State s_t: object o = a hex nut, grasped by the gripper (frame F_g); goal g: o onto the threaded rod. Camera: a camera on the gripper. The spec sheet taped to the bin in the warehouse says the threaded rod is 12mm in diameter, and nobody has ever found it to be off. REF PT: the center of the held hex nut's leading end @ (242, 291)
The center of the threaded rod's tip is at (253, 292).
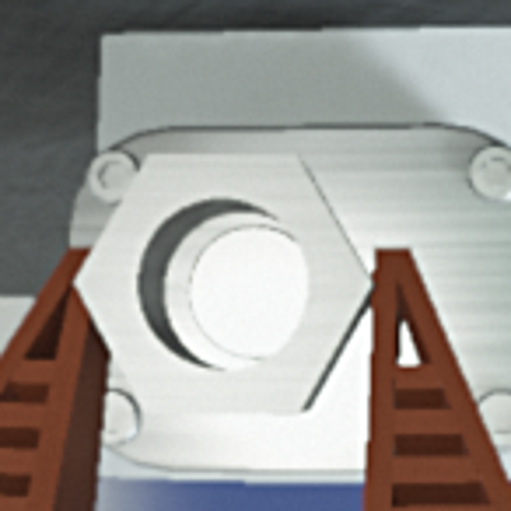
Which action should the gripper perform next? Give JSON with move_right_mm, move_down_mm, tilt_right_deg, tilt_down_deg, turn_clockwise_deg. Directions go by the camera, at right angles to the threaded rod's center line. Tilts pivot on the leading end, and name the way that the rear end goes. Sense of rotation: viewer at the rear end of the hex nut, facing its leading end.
{"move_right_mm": 0.0, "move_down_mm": -0.3, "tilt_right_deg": -1, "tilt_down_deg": 0, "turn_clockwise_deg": 0}
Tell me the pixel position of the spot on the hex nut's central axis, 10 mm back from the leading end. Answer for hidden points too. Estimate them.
(221, 283)
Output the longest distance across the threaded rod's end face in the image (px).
135 px
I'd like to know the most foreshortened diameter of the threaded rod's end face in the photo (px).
133 px
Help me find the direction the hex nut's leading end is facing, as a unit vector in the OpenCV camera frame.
[-0.02, 0.25, 0.97]
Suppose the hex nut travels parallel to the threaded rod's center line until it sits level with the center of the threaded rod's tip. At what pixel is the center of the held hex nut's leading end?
(253, 295)
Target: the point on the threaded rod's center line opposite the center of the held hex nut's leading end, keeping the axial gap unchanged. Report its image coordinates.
(242, 288)
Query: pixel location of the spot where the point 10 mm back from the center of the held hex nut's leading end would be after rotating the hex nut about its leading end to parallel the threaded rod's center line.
(219, 283)
